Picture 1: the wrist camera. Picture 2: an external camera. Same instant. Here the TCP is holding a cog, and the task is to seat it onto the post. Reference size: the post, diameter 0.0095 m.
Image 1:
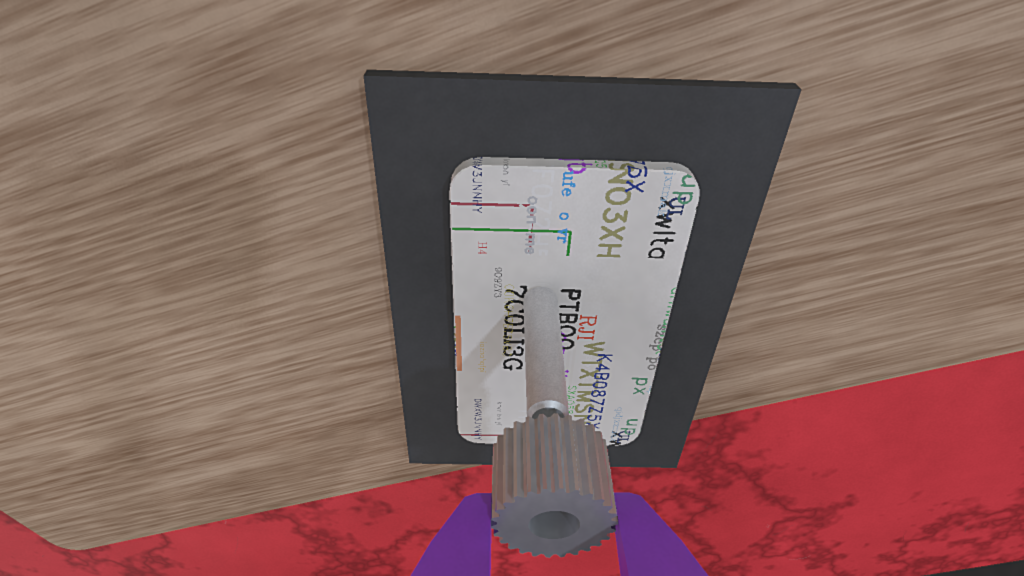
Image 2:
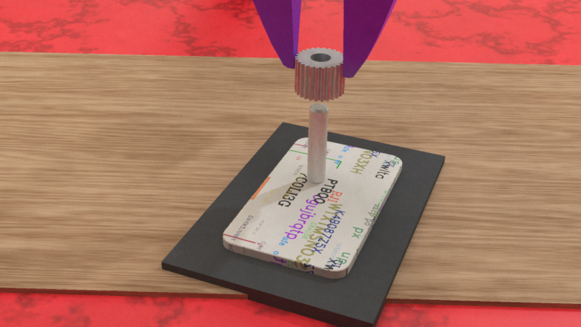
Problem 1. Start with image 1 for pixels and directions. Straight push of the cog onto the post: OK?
Yes. It's lined up and straight, so slide it straight on.
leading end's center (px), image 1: (549, 450)
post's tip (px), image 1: (548, 418)
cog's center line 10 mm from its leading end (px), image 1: (552, 492)
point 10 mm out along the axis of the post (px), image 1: (550, 455)
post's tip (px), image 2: (318, 106)
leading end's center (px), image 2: (319, 90)
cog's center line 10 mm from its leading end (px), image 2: (320, 71)
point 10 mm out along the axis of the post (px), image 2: (319, 88)
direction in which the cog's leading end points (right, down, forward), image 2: [-0.01, 0.85, 0.53]
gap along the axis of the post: 8.8 mm
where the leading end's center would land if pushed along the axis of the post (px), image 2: (318, 106)
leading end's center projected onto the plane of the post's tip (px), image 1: (547, 418)
